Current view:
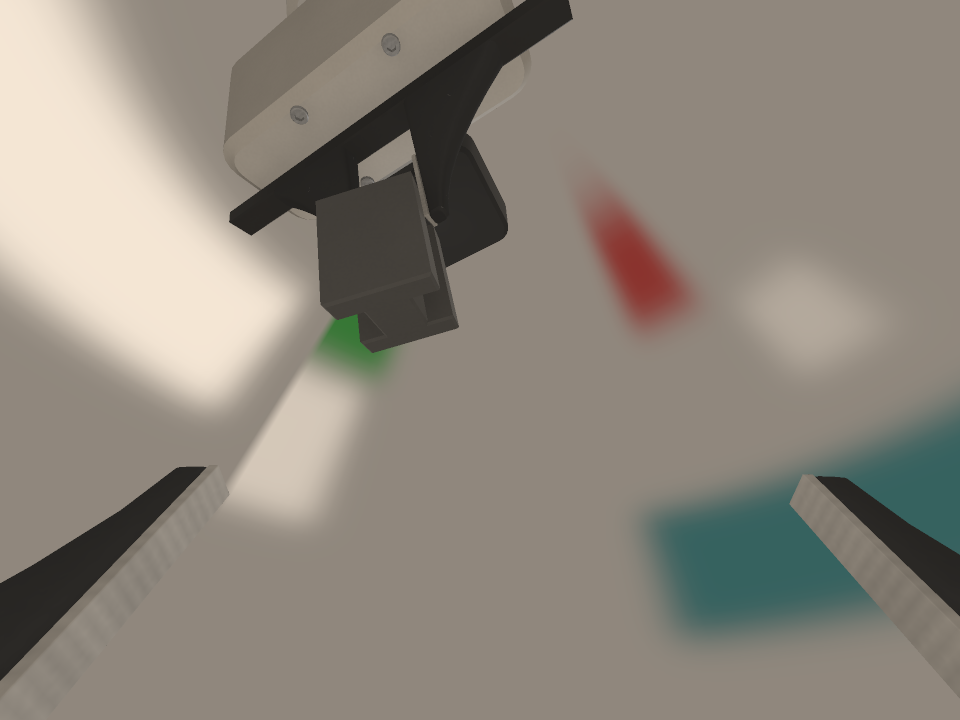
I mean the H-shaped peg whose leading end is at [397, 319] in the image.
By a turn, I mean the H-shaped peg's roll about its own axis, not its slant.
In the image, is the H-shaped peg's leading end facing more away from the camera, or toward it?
Toward
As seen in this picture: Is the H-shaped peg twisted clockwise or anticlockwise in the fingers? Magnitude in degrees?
Clockwise, 16.0°
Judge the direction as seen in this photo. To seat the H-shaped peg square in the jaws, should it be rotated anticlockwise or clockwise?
Anticlockwise
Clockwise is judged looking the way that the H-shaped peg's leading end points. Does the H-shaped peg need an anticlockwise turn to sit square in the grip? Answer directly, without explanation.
No
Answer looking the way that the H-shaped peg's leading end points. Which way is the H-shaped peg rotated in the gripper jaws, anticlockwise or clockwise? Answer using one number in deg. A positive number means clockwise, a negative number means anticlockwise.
-16.0
